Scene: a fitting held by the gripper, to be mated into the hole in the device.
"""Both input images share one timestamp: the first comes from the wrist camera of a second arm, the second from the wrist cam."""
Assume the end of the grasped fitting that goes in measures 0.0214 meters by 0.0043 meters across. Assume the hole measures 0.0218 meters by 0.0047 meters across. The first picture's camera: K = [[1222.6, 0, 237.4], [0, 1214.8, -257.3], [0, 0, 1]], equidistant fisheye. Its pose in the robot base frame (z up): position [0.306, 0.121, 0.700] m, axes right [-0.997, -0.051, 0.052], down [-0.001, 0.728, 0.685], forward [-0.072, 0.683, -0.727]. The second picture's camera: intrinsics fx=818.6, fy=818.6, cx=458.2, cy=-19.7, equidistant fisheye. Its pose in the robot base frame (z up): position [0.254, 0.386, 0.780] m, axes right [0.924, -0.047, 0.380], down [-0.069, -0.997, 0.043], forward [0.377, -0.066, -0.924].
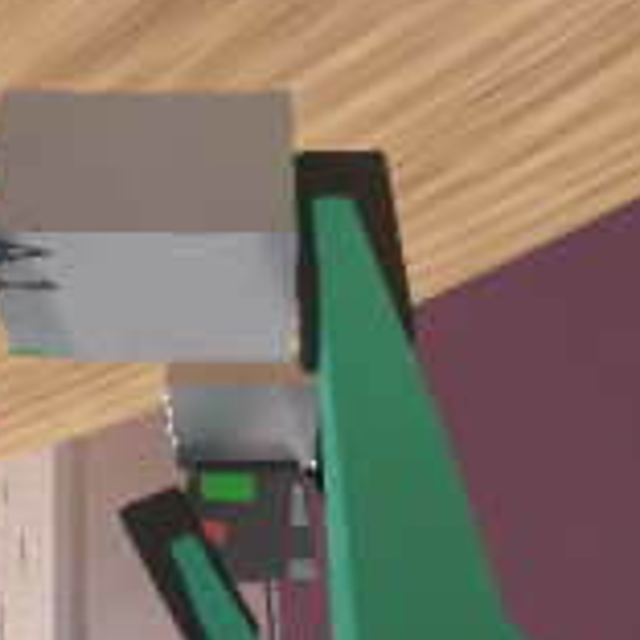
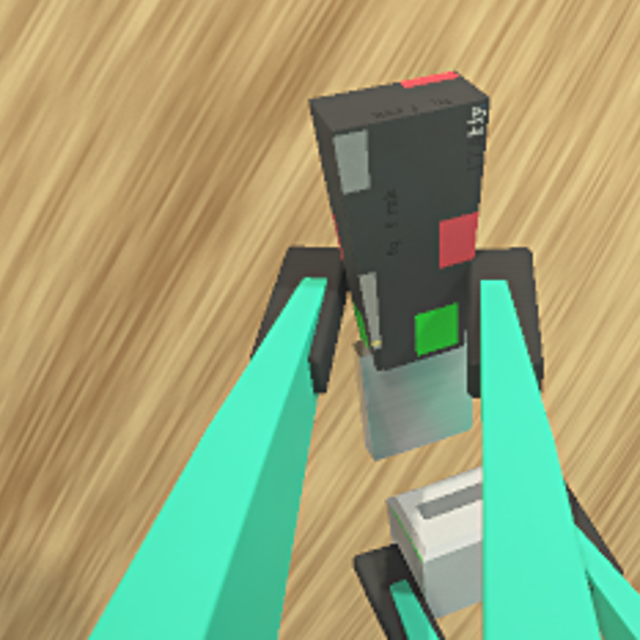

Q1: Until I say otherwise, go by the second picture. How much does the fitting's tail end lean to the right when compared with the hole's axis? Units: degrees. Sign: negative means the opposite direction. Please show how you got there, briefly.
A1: Tip at (419, 438)
50 mm back along its center line: (405, 234)
If it were straight, that would be at (405, 234)
The difference has a component of 0.0 px to the right
At about 6.14 px/mm, that's 0.0 / 6.14 = 0.0 mm
Its tail end leans asin(0.0 / 50) = 0° that way
Answer: 0

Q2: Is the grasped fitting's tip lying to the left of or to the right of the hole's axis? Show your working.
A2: Tip at (419, 438), hole at (466, 496)
Gap along the axis ≈ 23.4 mm
Pushed straight in, it lands at (425, 507)
Its miss has a component of 41.9 px to the left
Scale that way ≈ 4.68 px/mm
Offset = 41.9 / 4.68 = 9.0 mm
Answer: left

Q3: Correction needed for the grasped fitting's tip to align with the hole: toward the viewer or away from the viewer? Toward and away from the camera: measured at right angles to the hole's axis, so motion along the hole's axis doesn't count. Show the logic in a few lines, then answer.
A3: The second picture: tip at (419, 438), hole at (466, 496)
The first picture: tip at (242, 373), hole at (163, 290)
Let g be the gap along the axis, d the offset away from the second picture's camera, and s the offset to the right in the second picture
s ≈ -8.9 mm
In the second picture it looks 11.9 mm out along the axis: 0.61 g + 0.79 d + 0.03 s = 11.9
In the first picture it looks 13.1 mm out along the axis: 0.54 g - 0.81 d + 0.22 s = 13.1
Solving: g = 23.6 mm, d = -2.8 mm
Answer: away

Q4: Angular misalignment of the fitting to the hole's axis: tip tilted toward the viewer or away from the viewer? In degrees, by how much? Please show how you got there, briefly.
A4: If it were straight, the fitting would be seen about 42° from end-on
It's seen about 42° from end-on
Its tail end leans 42 - 42 = 0°
Answer: 0 degrees

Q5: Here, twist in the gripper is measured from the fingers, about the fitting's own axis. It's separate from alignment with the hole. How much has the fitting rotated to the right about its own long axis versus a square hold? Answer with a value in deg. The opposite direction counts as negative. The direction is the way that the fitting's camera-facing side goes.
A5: 27

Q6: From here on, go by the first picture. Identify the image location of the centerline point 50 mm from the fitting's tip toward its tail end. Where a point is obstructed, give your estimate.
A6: (246, 506)

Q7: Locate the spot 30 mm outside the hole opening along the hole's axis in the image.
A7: (176, 399)

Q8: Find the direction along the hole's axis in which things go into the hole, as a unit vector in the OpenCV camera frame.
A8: [-0.02, -0.85, -0.52]

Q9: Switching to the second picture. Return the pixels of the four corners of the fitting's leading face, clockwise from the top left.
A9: (367, 447), (462, 416), (471, 429), (375, 461)

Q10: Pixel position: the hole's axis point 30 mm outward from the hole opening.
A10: (464, 404)

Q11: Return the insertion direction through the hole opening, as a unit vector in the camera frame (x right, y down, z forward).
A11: [0.02, 0.96, 0.28]

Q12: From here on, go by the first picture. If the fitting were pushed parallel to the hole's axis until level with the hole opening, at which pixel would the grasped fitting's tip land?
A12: (239, 284)
